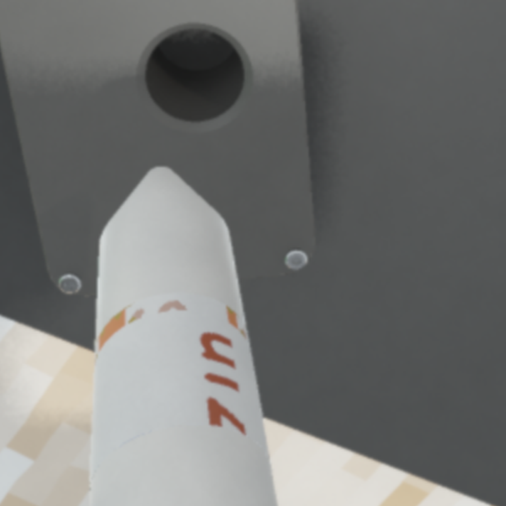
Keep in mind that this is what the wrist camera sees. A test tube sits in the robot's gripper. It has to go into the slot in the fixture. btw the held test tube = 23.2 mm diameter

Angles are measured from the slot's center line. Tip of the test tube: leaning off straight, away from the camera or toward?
Toward
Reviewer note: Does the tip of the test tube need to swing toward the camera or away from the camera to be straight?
The tip needs to swing 8° away from the camera.
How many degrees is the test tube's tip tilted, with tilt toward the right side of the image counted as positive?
-6°
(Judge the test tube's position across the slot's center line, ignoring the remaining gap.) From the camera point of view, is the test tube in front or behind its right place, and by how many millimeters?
Behind, 9.2 mm
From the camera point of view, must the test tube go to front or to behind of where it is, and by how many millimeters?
To front, 9.2 mm
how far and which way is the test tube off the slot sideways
5.5 mm left
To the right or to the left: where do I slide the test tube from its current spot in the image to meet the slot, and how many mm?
To the right, 5.5 mm
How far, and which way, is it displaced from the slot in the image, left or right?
5.5 mm left
